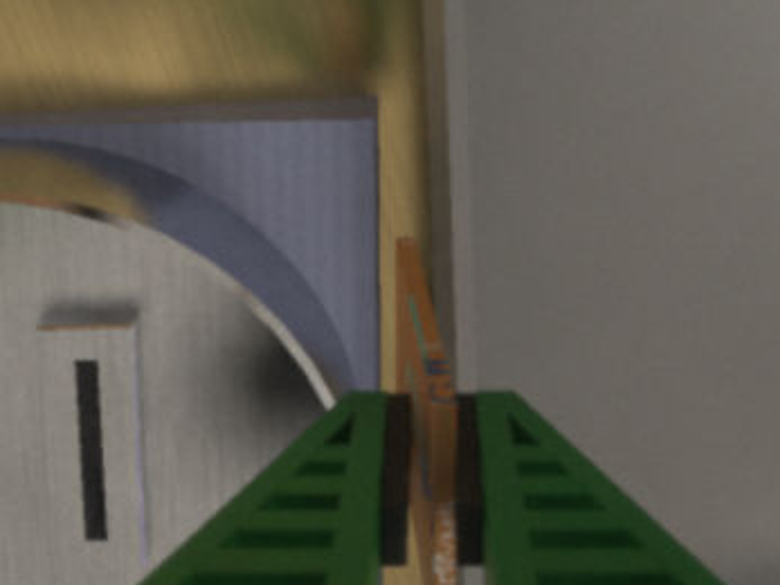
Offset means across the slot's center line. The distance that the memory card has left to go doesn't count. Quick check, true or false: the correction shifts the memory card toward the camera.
False
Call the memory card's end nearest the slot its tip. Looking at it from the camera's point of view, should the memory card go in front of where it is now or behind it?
behind
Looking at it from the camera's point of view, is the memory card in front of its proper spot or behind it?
front
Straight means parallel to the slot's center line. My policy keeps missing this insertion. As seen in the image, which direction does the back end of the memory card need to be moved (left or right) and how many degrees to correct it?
Left, 5 degrees
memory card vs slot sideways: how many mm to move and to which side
34.2 mm, left
